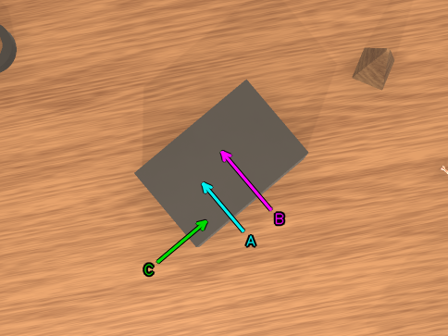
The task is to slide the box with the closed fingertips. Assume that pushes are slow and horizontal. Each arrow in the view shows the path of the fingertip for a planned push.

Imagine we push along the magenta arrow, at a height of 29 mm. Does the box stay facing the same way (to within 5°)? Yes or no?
No
